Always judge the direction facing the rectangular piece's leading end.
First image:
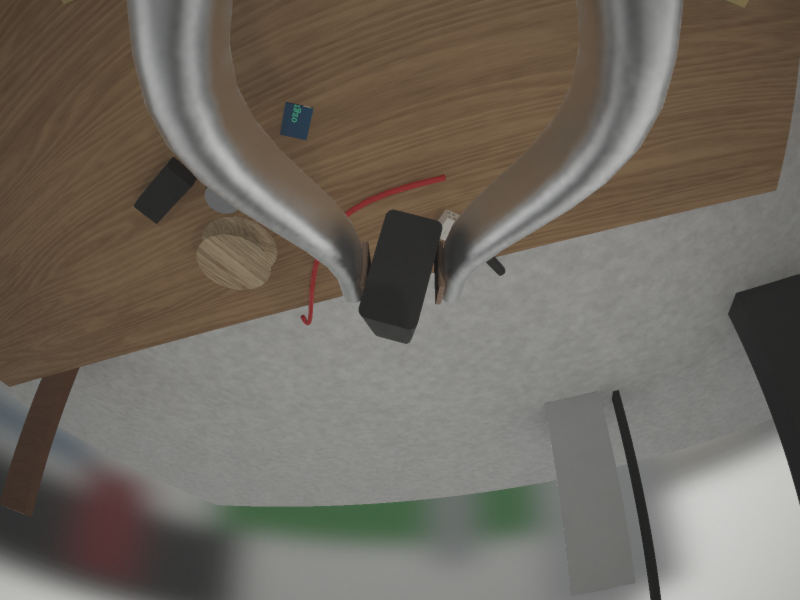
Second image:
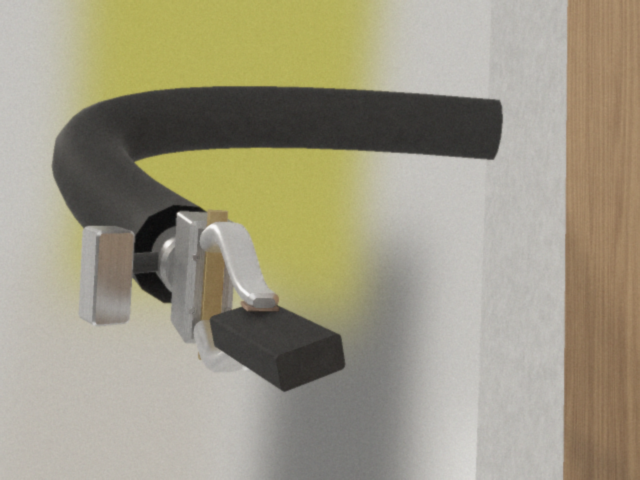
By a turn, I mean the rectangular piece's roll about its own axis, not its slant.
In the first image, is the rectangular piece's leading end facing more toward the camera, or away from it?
Away

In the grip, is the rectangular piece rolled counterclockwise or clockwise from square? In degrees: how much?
Counterclockwise, 15°

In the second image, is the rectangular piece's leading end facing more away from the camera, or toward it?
Toward

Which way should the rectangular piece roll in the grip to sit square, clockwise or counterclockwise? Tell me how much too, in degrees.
Clockwise, 15°
